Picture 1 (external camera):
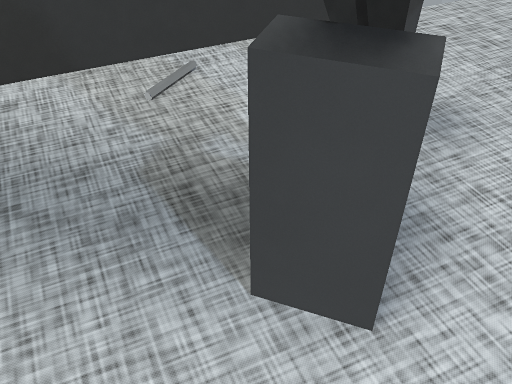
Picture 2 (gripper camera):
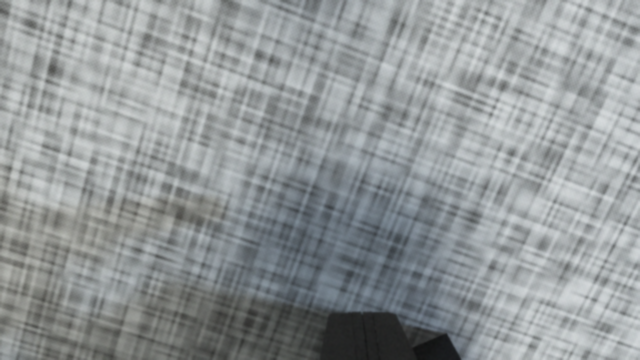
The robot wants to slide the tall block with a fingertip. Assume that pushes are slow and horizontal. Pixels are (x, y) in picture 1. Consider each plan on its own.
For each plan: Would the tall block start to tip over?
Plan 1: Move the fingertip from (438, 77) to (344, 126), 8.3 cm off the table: Yes
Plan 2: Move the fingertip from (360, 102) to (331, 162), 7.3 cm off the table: Yes
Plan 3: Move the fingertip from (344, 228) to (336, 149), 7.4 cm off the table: Yes
